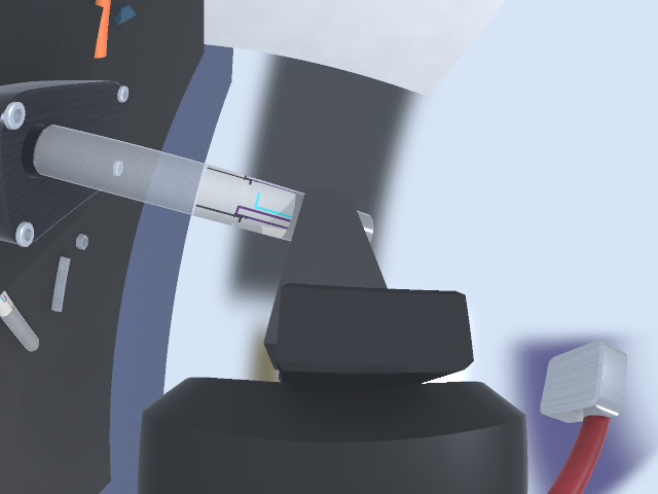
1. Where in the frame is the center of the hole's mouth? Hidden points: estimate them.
[37, 151]
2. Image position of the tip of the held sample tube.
[45, 149]
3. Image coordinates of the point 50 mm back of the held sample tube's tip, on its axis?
[209, 192]
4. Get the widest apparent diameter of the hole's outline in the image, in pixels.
55 px
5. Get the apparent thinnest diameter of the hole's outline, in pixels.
31 px
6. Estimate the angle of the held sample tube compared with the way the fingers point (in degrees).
90°
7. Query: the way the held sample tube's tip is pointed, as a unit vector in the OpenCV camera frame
[-0.89, -0.24, -0.39]
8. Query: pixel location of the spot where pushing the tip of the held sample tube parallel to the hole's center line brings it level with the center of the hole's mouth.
[39, 148]
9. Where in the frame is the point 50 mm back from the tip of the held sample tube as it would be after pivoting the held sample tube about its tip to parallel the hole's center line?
[212, 168]
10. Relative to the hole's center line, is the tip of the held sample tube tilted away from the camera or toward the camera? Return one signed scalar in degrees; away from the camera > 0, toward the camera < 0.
-8
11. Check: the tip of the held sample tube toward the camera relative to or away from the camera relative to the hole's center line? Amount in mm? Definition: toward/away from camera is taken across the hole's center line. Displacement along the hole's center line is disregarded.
away, 1 mm
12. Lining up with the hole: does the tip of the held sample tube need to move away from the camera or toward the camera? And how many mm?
toward, 1 mm
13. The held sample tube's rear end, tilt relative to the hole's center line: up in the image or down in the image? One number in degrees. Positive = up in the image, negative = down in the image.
-7
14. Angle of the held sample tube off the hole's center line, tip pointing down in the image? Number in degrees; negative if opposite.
-7
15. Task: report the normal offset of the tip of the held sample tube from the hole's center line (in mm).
1 mm
